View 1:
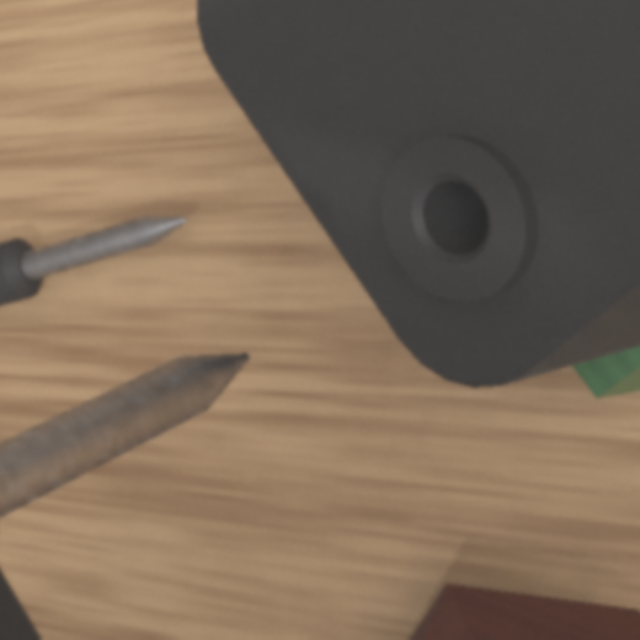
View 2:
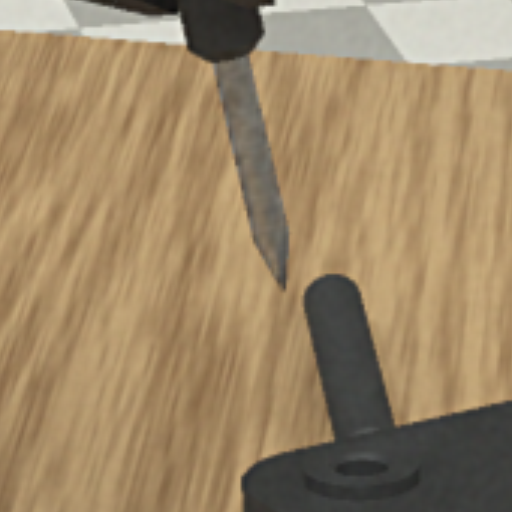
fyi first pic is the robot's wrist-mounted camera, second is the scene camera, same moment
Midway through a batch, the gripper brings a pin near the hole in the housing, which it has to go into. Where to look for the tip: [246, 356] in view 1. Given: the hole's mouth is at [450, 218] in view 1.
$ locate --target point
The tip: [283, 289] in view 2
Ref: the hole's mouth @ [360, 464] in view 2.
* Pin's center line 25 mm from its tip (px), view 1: [55, 451]
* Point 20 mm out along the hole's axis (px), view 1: [319, 241]
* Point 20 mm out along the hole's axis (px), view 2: [353, 327]
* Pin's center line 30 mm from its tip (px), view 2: [236, 87]
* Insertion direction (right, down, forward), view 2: [0.08, 0.97, 0.24]
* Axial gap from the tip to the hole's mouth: 22.8 mm
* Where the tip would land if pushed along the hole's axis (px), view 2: [292, 443]
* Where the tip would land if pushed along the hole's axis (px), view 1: [397, 321]
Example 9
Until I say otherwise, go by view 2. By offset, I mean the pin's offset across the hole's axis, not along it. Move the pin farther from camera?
No
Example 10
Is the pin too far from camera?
Yes
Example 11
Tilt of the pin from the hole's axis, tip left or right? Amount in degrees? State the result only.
Right, 9 degrees
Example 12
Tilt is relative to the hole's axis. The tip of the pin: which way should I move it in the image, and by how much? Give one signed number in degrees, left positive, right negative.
9°
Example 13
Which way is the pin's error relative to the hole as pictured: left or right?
Left
